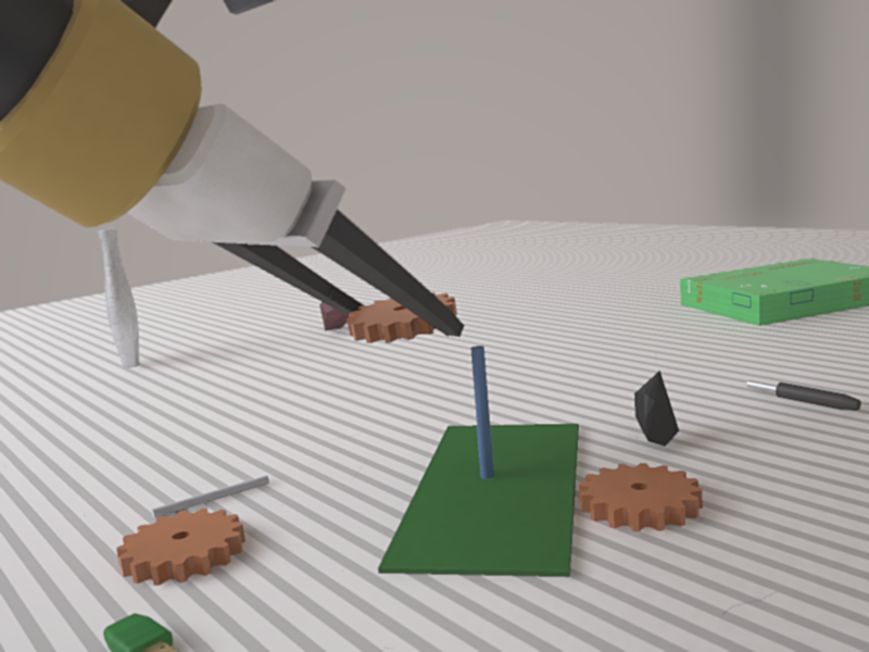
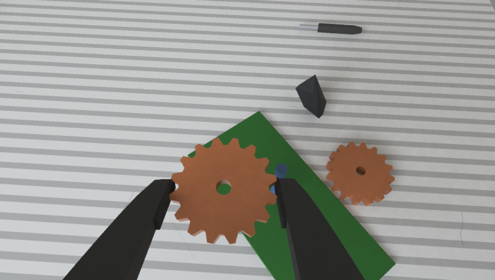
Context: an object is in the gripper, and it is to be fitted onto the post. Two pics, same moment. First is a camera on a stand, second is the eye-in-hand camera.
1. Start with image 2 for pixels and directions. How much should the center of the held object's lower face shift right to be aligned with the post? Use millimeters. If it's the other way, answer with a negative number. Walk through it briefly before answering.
Bottom at (224, 190), post at (281, 168)
Gap along the axis ≈ 10.0 mm
Pushed straight on, it lands at (225, 197)
Its miss has a component of 53.0 px left
Scale that way ≈ 2.02 px/mm
Offset = 53.0 / 2.02 = 26.2 mm
=> 26.2
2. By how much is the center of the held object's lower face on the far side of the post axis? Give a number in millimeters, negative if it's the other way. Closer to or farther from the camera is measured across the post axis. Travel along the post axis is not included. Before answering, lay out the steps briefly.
Image 2: bottom at (224, 190), post at (281, 168)
Image 1: bottom at (403, 324), post at (477, 347)
Let g be the gap along the axis, d the offset away from image 2's camera, and s the offset to the right in image 2
s ≈ -26.3 mm
In image 2 it looks -17.3 mm out along the axis: 0.4 g + 0.9 d + 0.2 s = -17.3
In image 1 it looks 12.1 mm out along the axis: 0.97 g + 0.16 d - 0.2 s = 12.1
Solving: g = 10.0 mm, d = -17.8 mm
=> -17.8
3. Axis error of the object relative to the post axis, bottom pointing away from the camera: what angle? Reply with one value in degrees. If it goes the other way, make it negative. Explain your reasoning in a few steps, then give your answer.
If it were straight, the object would be seen about 18° from end-on
It's seen about 13° from end-on
Its rear end leans 18 - 13 = 5° toward the camera, so its bottom points away from the camera
=> 5
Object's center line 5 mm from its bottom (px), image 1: (401, 313)
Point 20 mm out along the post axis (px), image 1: (473, 300)
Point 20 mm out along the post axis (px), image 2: (287, 151)
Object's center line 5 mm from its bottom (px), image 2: (223, 188)
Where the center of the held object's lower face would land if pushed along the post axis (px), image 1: (406, 347)
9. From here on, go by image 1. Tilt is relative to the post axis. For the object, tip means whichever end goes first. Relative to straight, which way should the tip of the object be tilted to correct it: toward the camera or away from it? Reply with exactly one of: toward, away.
toward
